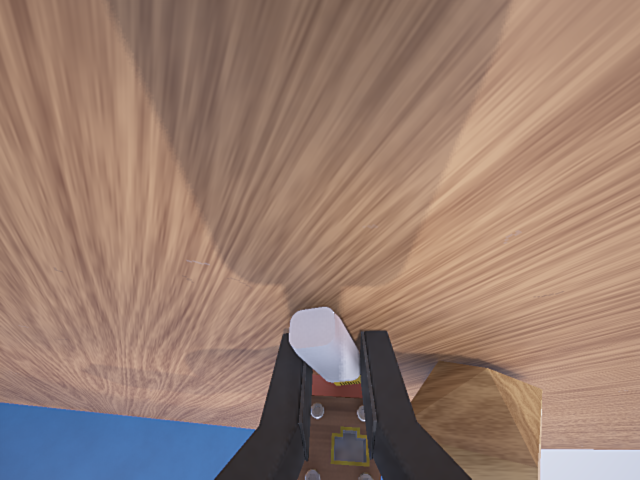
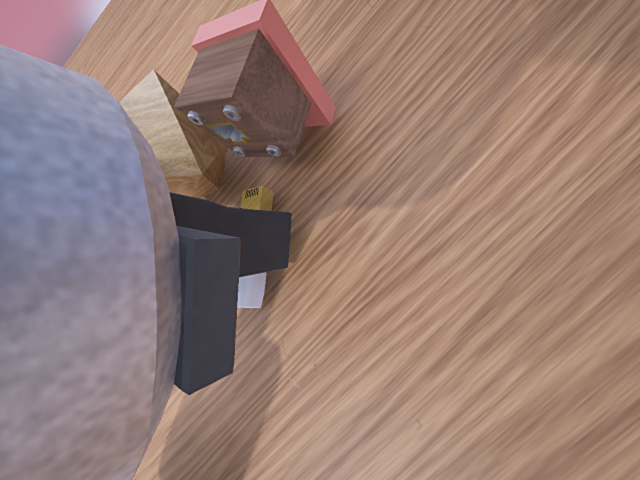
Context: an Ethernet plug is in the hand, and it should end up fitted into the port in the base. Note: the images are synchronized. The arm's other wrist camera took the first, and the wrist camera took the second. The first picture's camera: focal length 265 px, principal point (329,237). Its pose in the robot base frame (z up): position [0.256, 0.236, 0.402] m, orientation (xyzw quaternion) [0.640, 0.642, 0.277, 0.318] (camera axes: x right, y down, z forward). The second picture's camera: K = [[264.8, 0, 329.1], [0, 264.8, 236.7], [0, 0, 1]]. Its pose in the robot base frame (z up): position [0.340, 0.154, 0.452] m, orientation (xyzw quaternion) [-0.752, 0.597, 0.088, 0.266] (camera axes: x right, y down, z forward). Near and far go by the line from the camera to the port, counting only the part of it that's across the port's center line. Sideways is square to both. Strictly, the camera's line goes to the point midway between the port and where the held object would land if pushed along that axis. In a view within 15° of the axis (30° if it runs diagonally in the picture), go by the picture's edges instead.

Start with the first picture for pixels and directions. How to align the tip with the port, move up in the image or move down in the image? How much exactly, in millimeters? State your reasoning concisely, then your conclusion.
Tip at (350,375), port at (350,449)
Gap along the axis ≈ 13.0 mm
Pushed straight in, it lands at (349,382)
Its miss has a component of 66.3 px up in the image
Scale that way ≈ 2.94 px/mm
Offset = 66.3 / 2.94 = 22.6 mm
=> 22.6 mm down

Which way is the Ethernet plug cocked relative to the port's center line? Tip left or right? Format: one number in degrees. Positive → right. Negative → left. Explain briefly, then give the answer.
Tip at (350,375)
30 mm back along its center line: (330,349)
If it were straight, that would be at (353,351)
The difference has a component of 23.4 px left
At about 3.21 px/mm, that's 23.4 / 3.21 = 7.3 mm
Its tail end leans asin(7.3 / 30) = 14° that way, so its tip points right
=> 14

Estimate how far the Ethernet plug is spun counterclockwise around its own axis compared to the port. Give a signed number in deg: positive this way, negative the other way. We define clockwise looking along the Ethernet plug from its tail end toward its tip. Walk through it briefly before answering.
Across its tip, its midline runs from (336,376) to (365,373)
Matched to the port, that would run from (336,375) to (365,375)
So it's rolled about 4° counterclockwise
=> 4

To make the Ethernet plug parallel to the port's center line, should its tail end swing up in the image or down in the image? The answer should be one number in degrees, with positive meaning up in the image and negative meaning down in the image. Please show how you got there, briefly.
Tip at (350,375)
30 mm back along its center line: (330,349)
If it were straight, that would be at (353,351)
The difference has a component of 2.3 px up in the image
At about 3.33 px/mm, that's 2.3 / 3.33 = 0.7 mm
Its tail end leans asin(0.7 / 30) = 1° that way, so its tip points down in the image
=> -1
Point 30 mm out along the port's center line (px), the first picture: (353,445)
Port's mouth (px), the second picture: (227,131)
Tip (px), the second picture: (258,191)
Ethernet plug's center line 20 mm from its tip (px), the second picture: (252,235)
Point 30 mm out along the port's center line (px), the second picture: (198,207)
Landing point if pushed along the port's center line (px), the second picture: (267,164)
